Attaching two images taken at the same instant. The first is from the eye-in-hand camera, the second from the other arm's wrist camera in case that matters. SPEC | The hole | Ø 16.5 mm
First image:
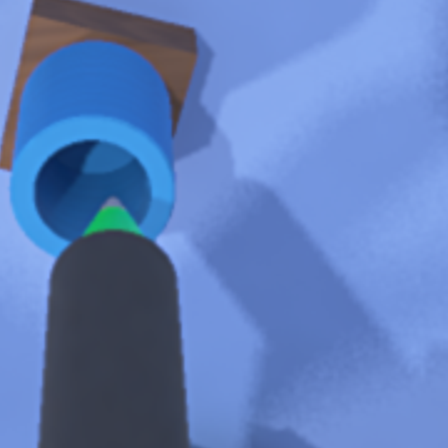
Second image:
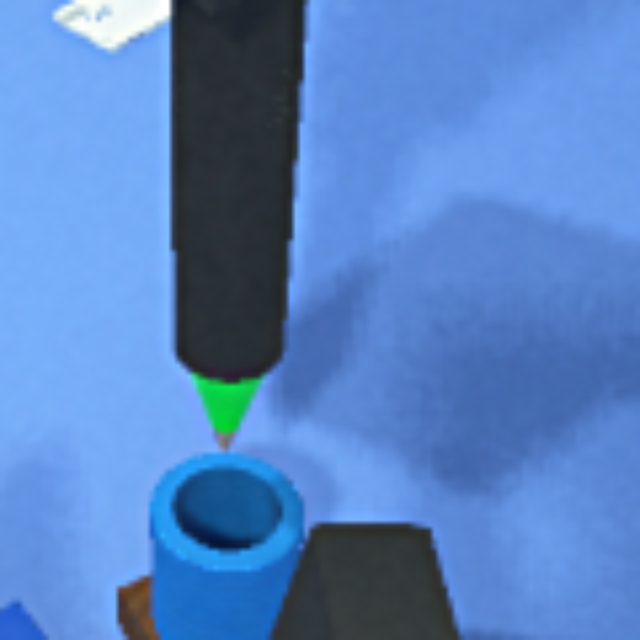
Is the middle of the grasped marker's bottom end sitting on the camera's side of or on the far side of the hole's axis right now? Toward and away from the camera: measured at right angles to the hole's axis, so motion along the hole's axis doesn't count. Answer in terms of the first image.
Camera's side
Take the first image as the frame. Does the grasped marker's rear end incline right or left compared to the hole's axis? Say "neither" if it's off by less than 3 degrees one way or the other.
neither
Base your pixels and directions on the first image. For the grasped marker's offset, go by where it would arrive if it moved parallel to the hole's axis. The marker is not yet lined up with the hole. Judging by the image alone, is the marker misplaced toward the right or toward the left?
Toward the right
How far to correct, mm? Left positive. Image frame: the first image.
2.8 mm
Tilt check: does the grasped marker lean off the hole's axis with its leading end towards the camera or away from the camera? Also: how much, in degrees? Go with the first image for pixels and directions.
0 degrees
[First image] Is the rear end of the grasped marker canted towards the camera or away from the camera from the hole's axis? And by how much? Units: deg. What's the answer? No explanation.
0 degrees
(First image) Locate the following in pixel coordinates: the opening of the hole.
[92, 194]
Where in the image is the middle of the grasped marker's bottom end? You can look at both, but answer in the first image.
[113, 203]
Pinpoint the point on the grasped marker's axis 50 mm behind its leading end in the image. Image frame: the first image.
[113, 423]
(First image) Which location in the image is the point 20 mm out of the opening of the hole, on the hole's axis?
[90, 265]
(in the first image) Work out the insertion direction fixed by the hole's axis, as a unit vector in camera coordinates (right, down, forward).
[0.01, -0.57, 0.82]
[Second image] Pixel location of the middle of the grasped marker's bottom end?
[224, 446]
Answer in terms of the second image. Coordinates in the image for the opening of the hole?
[226, 508]
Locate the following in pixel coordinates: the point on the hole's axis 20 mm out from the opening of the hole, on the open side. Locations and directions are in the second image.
[228, 419]
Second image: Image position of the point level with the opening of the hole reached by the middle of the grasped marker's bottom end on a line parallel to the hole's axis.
[223, 485]
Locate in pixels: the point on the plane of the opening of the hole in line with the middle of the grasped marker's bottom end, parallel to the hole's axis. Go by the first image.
[113, 172]
